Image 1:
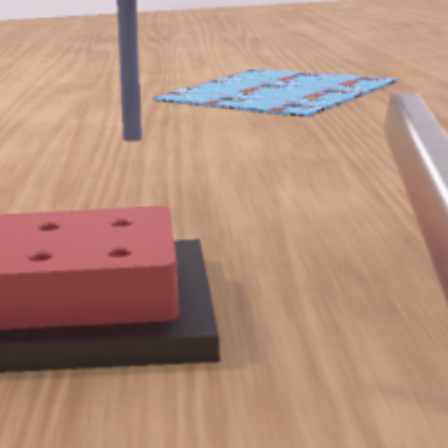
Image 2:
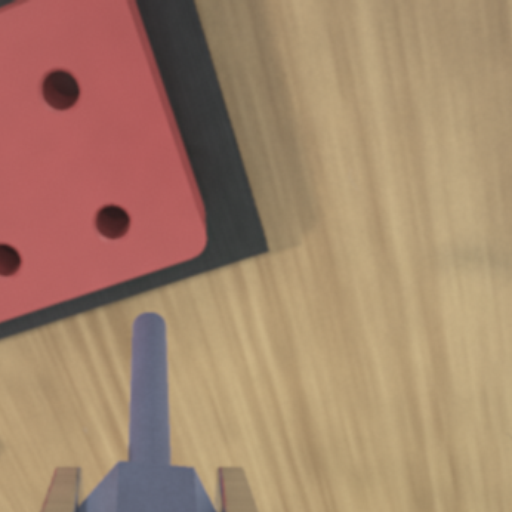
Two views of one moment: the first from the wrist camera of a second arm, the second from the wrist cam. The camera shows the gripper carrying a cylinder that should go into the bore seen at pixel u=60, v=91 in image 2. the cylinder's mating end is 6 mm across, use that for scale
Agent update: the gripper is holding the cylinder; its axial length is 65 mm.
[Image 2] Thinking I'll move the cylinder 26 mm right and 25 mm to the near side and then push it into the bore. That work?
Not yet. That move goes the wrong way. Tilt the cylinder's tail end 2 deg left, pivoting on its tip. Shift the cylinder 26 mm left and 25 mm to the near side. Then guide it straight in.
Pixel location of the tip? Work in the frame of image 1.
(132, 139)
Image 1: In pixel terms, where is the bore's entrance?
(121, 222)
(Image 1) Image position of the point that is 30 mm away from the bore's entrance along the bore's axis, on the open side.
(115, 139)
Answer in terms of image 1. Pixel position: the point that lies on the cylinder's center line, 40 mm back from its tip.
(127, 7)
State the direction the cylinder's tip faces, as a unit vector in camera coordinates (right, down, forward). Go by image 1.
[0.04, 0.98, 0.20]
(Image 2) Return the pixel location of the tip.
(149, 327)
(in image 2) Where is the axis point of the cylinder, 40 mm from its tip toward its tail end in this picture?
(149, 461)
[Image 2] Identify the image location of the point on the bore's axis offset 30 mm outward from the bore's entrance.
(38, 129)
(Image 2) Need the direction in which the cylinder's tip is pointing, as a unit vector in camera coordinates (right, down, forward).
[0.00, -0.57, 0.82]
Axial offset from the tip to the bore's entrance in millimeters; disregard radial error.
39 mm
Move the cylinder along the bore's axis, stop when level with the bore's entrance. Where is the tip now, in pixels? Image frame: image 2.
(155, 247)
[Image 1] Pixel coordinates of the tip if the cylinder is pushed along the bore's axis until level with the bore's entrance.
(140, 260)
